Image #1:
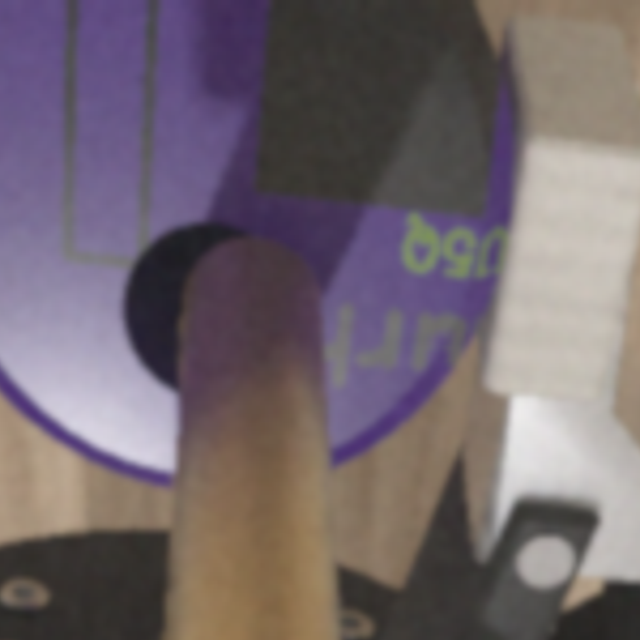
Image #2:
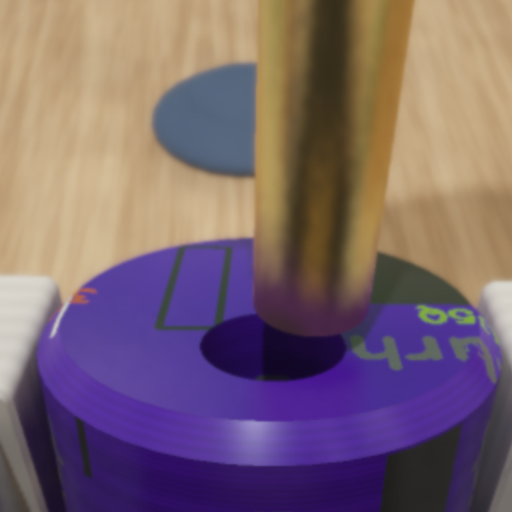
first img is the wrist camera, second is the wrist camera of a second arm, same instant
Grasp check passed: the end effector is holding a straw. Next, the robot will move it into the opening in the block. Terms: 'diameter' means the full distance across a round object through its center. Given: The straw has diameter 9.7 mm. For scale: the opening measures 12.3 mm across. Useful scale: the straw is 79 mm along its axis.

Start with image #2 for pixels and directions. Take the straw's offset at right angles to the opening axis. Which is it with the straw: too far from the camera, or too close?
Too far from the camera, 1.8 mm.
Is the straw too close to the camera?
No.
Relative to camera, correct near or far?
Near
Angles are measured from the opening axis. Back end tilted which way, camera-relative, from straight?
Toward the camera.
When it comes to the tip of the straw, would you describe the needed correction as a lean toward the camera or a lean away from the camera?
Toward
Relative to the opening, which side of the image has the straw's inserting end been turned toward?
Left
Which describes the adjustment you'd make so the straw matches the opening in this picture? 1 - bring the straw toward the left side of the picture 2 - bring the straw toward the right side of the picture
1
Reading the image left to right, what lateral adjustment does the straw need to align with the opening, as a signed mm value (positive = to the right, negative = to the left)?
-3.0 mm
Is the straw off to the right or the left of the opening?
It's off to the right.
